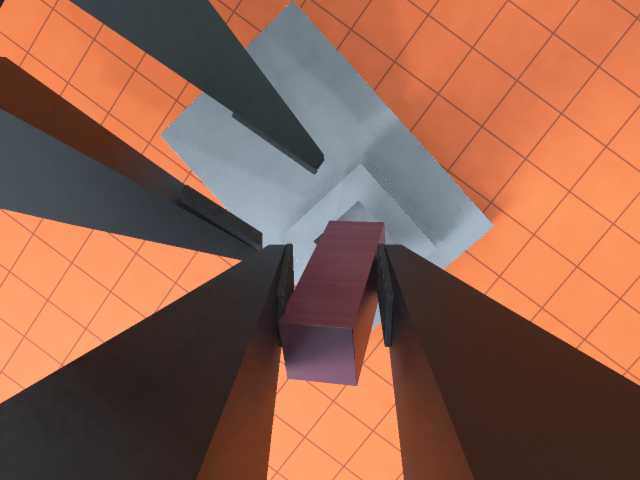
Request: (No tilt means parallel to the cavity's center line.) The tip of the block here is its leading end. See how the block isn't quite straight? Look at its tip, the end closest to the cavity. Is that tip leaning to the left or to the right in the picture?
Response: Right
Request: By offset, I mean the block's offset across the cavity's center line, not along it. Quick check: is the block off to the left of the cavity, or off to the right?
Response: It's off to the right.
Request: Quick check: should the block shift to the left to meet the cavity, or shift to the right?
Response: It should shift to the left.
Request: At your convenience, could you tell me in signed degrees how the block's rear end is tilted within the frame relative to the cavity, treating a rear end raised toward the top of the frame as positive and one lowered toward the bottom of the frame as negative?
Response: -22.0°
